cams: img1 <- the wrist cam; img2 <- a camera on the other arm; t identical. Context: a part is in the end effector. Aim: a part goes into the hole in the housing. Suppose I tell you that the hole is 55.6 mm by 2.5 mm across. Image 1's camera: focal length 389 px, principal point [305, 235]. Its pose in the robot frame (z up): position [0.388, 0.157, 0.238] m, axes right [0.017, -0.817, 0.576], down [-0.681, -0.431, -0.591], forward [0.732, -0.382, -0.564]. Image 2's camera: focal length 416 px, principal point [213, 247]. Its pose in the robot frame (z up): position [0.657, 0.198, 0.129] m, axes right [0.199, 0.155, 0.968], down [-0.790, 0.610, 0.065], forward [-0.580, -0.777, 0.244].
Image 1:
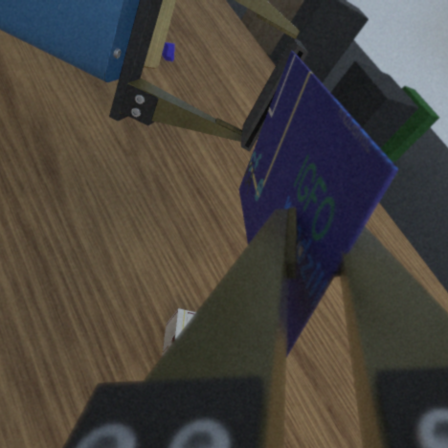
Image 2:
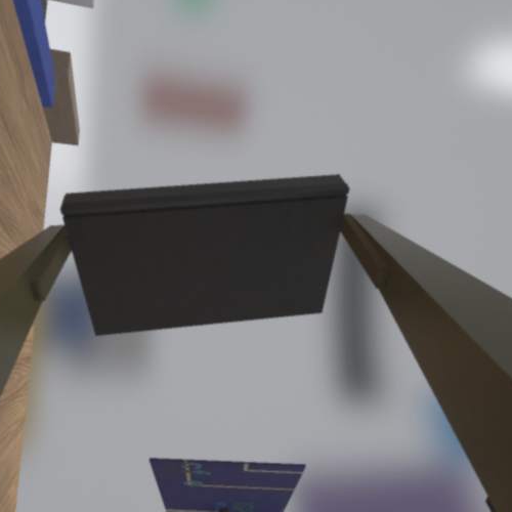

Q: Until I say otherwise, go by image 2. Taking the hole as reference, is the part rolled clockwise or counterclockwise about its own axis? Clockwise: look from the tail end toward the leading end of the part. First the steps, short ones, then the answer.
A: Across its leading end, its midline runs from [153, 459] to [301, 465]
Matched to the hole, that would run from [152, 472] to [299, 452]
So it's rolled about 9° counterclockwise
=> counterclockwise
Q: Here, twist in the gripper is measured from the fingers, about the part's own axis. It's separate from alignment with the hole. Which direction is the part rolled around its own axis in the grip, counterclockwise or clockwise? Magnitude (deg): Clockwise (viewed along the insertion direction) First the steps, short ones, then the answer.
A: Across its leading end, its midline runs from [153, 459] to [301, 465]
Square in the fingers, that would run from [165, 425] to [297, 503]
So it's rolled about 27° clockwise
=> 27° clockwise
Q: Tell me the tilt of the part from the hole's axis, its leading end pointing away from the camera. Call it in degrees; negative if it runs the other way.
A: -7
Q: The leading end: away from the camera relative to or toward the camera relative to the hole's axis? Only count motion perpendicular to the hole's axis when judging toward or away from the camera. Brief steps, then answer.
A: Image 2: leading end at [227, 462], hole at [210, 316]
Image 1: leading end at [263, 126], hole at [272, 101]
Let g be the gap along the axis, d the offset away from image 2's camera, and s the offset to the right in image 2
s ≈ 5.0 mm
In image 2 it looks 49.7 mm out along the axis: 0.68 g - 0.74 d + 0.02 s = 49.7
In image 1 it looks -4.2 mm across the axis (right is positive): 0.87 d + 0.49 s = -4.2
Solving: g = 64.6 mm, d = -7.6 mm
=> toward
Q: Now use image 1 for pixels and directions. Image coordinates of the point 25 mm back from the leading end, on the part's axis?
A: [274, 155]
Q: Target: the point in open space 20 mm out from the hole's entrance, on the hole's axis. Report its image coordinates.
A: [273, 112]
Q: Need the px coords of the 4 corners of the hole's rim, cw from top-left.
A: [299, 50], [303, 53], [248, 147], [244, 145]
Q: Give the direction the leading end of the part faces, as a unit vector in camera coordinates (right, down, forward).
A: [-0.22, -0.58, 0.78]
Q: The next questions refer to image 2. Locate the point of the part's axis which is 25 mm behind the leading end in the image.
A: [225, 483]
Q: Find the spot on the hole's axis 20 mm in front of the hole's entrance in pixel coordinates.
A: [211, 362]
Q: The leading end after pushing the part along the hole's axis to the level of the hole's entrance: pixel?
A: [230, 339]
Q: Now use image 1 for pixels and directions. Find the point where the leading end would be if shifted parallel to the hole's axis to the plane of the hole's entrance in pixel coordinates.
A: [262, 86]
